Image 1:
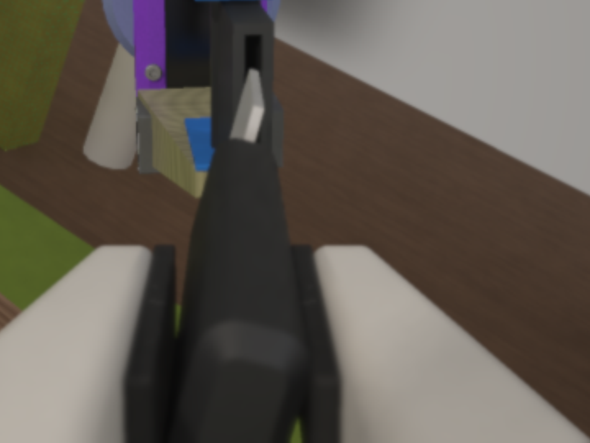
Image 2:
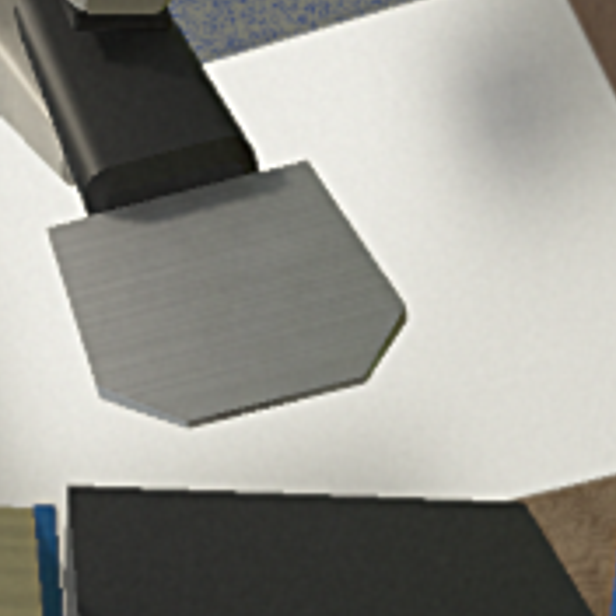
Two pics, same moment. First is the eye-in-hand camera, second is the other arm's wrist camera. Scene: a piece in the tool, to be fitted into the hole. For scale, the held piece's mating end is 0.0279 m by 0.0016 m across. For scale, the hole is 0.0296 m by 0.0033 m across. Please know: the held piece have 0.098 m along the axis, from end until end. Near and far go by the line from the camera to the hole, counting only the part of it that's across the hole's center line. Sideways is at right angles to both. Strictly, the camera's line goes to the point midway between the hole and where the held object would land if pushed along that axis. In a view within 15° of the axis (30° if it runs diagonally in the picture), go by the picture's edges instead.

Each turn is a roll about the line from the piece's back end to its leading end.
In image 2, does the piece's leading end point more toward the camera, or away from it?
toward
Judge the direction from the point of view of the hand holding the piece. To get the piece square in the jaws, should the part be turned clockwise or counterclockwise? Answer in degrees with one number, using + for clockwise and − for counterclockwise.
-15.3
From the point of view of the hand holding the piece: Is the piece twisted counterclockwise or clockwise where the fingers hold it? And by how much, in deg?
15.3 degrees clockwise
